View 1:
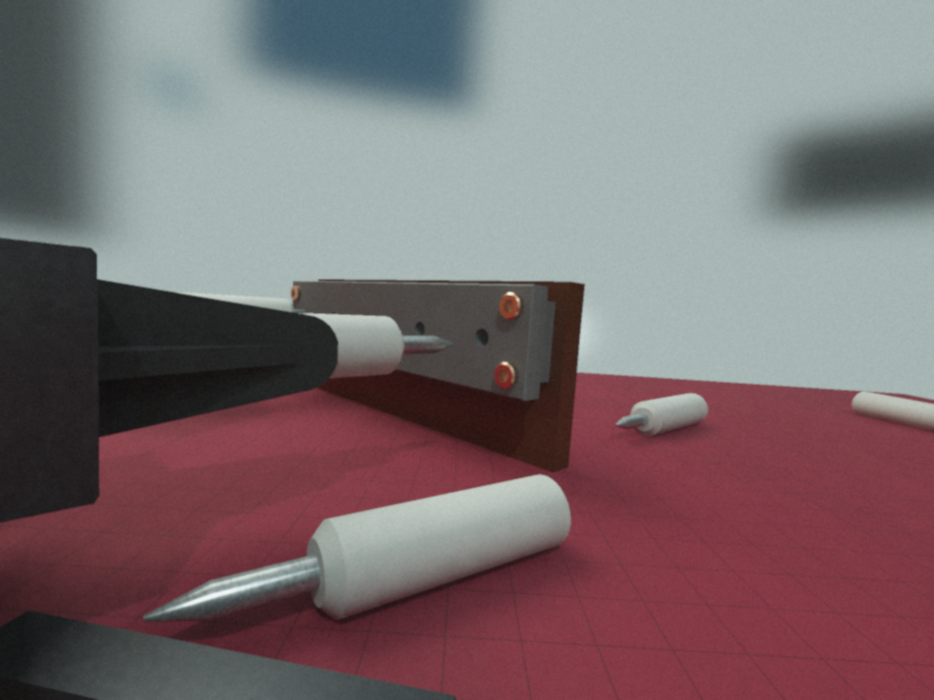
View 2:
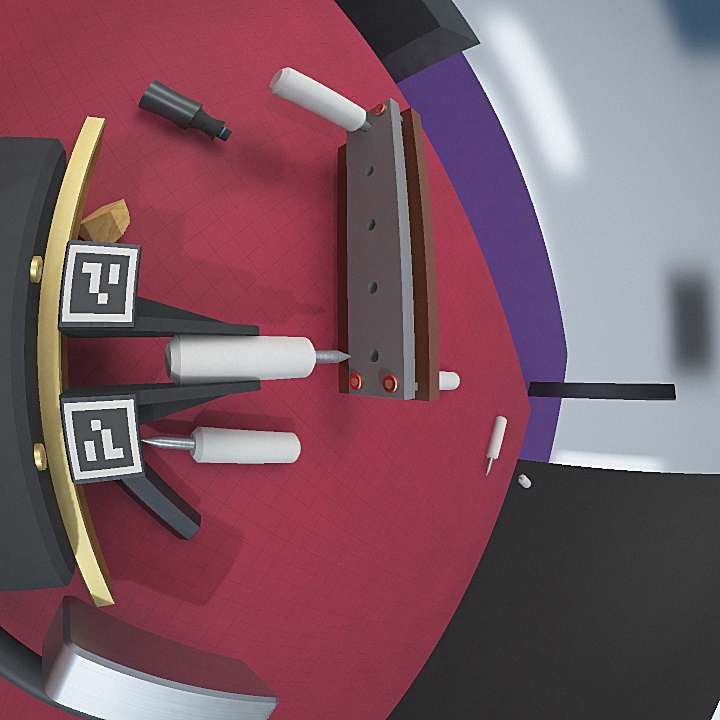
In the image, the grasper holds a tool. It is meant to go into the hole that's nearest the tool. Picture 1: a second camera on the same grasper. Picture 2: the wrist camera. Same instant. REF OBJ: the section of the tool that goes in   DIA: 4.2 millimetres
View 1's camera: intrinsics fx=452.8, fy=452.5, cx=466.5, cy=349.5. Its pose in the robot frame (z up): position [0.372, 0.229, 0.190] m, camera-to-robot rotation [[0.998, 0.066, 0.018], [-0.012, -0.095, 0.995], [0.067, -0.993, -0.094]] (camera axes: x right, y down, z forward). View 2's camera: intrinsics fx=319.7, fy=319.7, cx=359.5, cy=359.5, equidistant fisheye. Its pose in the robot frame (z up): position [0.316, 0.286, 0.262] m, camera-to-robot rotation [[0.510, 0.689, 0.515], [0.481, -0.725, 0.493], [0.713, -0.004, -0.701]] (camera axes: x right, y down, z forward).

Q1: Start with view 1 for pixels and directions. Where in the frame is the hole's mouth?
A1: (481, 337)
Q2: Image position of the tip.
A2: (452, 344)
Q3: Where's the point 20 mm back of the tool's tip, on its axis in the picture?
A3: (385, 345)
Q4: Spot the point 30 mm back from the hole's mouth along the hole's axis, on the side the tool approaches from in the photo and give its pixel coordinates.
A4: (387, 337)
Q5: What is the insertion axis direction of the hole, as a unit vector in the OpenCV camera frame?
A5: [0.70, -0.02, 0.71]
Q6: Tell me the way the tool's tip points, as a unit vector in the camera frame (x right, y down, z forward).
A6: [0.70, -0.02, 0.71]
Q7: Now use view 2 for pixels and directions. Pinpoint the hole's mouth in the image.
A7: (373, 355)
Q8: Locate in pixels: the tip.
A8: (350, 356)
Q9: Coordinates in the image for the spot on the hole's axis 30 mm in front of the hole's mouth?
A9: (307, 356)
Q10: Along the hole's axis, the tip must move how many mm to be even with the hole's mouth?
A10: 10.5 mm
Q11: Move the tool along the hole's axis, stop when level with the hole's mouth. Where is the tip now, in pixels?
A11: (370, 356)
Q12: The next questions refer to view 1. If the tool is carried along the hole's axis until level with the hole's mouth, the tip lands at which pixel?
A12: (481, 343)
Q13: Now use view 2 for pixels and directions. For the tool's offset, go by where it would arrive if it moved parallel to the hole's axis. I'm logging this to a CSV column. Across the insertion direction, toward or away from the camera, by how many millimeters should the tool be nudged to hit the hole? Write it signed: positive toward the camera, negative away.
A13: 1.6
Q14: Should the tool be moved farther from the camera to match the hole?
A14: No
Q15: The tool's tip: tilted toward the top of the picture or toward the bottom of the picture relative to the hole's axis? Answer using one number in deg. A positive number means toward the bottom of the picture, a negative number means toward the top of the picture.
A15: 0
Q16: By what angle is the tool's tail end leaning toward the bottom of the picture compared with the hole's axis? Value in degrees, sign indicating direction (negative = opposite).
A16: 0
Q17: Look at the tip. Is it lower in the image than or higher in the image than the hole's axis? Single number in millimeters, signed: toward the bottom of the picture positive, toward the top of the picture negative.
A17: 0.1
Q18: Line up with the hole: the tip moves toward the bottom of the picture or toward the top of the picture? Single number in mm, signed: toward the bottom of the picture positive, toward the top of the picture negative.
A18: -0.1
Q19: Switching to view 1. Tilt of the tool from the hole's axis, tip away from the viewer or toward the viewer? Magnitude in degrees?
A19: 0 deg
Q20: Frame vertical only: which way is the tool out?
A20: Toward the bottom
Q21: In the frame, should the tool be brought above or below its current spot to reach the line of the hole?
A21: Above
